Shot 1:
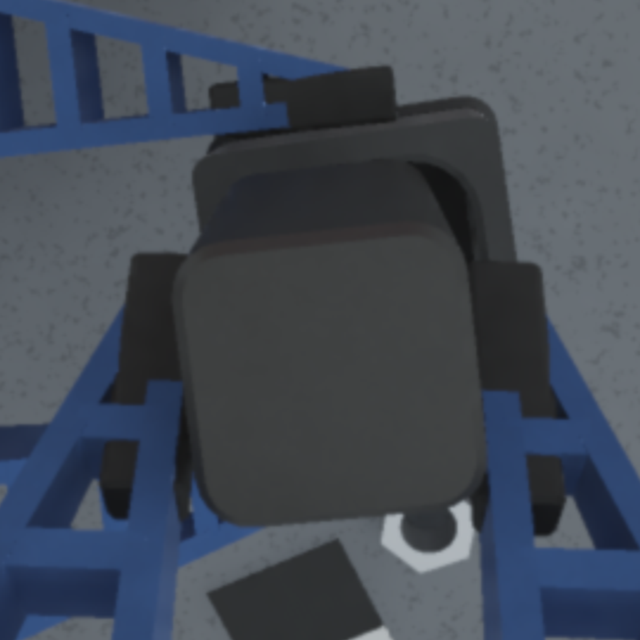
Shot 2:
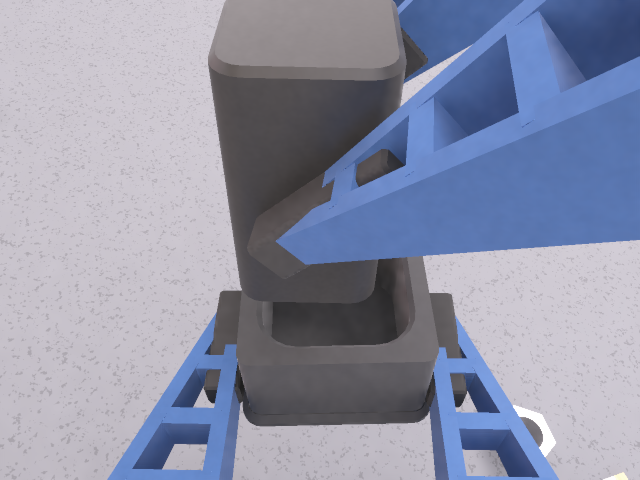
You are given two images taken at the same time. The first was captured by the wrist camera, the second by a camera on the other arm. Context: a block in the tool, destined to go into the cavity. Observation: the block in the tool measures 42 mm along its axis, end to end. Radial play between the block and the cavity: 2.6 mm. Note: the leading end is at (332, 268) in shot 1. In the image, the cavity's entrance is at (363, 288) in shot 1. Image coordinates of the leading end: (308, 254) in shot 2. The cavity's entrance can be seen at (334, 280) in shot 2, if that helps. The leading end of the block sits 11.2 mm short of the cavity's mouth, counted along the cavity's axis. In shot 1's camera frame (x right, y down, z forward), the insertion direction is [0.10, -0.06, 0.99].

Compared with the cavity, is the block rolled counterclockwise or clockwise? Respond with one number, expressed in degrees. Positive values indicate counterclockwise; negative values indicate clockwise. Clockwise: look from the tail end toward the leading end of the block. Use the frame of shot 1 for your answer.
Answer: -2
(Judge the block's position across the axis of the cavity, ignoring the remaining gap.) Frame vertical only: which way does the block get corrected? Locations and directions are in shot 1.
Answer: Toward the bottom
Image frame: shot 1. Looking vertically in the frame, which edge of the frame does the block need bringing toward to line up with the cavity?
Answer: The bottom edge
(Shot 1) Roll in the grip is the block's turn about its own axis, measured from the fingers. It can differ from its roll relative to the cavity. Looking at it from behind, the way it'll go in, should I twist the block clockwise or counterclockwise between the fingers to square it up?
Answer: clockwise
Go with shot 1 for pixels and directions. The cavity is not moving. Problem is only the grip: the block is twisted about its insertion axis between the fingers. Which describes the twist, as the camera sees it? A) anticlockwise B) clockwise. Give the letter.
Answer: A
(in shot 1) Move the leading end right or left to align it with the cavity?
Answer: right
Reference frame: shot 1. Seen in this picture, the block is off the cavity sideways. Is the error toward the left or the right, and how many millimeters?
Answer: Toward the left, 3 mm
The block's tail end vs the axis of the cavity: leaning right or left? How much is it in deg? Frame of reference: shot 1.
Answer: right, 2°
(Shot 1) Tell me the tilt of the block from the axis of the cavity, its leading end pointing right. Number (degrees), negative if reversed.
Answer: -2
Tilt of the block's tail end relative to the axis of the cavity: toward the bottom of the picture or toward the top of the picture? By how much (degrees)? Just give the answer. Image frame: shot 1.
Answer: down, 2°
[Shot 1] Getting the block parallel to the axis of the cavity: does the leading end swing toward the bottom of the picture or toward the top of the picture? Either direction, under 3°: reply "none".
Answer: none
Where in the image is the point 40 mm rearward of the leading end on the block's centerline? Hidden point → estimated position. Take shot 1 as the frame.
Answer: (329, 372)
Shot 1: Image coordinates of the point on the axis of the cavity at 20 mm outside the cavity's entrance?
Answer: (358, 326)
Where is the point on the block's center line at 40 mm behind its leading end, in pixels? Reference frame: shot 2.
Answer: (309, 39)
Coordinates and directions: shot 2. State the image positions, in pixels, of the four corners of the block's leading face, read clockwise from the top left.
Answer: (255, 211), (364, 214), (369, 302), (243, 299)
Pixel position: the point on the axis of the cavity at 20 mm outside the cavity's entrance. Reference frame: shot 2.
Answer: (334, 209)
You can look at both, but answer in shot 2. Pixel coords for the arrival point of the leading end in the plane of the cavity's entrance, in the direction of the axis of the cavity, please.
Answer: (310, 290)
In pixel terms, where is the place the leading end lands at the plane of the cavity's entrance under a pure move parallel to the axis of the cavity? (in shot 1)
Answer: (336, 251)
